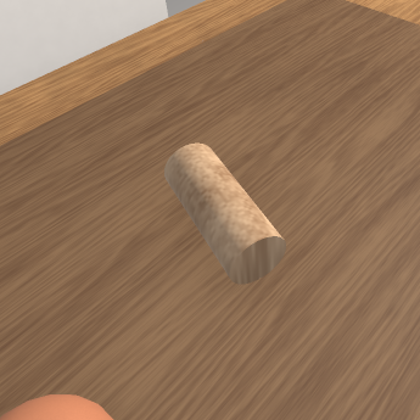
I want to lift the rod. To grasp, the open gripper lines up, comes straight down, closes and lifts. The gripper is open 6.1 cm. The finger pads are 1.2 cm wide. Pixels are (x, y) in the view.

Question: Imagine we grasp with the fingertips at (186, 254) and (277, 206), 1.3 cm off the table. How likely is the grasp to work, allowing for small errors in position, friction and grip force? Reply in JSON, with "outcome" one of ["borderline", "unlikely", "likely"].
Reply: {"outcome": "likely"}
